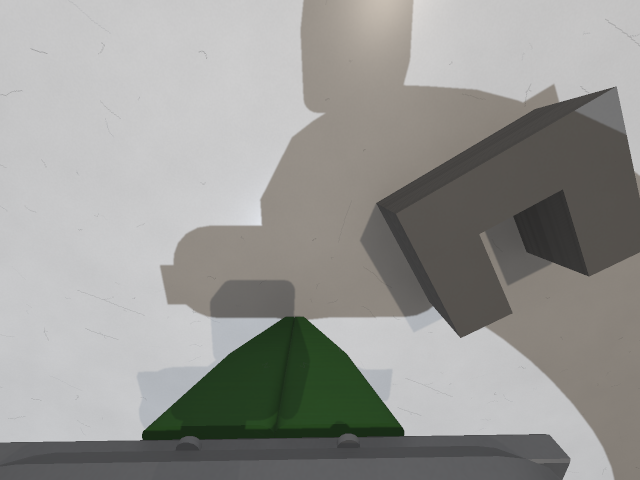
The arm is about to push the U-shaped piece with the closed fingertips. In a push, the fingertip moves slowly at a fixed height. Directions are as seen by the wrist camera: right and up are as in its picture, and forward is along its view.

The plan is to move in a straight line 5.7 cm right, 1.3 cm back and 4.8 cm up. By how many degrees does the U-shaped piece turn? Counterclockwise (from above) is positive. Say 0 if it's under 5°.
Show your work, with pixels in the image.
The push goes from [295, 324] to [425, 222].
In the image, it goes mostly right.
The center of mass is at [494, 215]. Projected to the push's height, it's at [485, 212].
The push's line passes above the center of mass.
Pushing right, above the center of mass, turns it clockwise.
Answer: -10

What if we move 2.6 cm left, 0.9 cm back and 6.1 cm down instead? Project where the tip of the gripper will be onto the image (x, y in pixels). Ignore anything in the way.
[234, 468]

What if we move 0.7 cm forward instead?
[296, 319]

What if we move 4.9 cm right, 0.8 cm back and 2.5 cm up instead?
[402, 274]

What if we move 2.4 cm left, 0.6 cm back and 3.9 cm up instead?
[241, 243]
